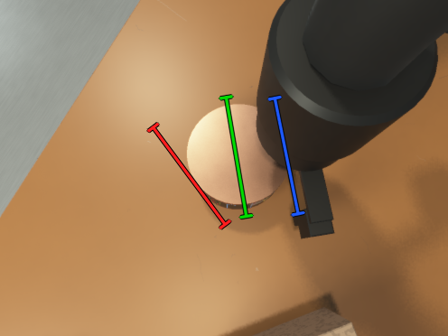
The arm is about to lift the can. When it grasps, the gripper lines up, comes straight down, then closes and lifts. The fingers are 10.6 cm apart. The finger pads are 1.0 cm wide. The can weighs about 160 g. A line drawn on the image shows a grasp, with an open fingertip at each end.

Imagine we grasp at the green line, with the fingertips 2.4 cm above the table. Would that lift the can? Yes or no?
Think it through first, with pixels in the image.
Open fingertips: (226, 97) and (246, 216)
Way in: clear.
The fingers overlap it by 1.1 cm from their tips.
Width at the pads: 8.4 cm
Once gripped, the pads press on it head-on.
Weight: about 160 g
Center of mass: (238, 158), 0.2 cm horizontally from the middle of where it's gripped
The pads can hold that.
Answer: Yes
